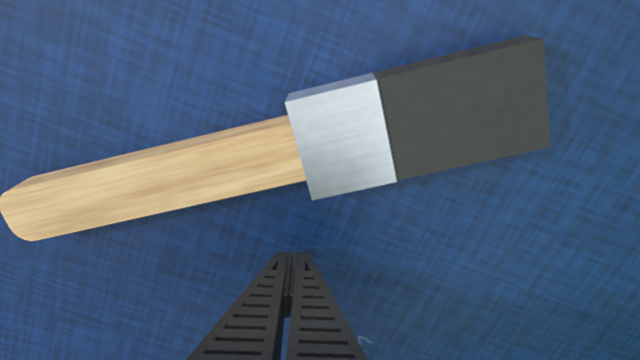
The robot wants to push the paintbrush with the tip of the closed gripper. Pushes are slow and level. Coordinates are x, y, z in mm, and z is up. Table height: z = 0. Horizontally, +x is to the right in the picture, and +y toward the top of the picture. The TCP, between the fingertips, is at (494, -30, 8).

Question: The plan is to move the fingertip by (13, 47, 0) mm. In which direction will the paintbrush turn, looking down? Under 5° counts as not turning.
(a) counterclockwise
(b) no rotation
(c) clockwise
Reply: a

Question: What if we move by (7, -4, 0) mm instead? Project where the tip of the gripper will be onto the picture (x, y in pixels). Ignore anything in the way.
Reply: (313, 274)

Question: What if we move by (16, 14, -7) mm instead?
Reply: (341, 216)

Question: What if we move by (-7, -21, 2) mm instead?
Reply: (274, 318)

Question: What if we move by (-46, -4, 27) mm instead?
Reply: (124, 325)

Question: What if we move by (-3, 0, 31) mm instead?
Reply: (272, 324)
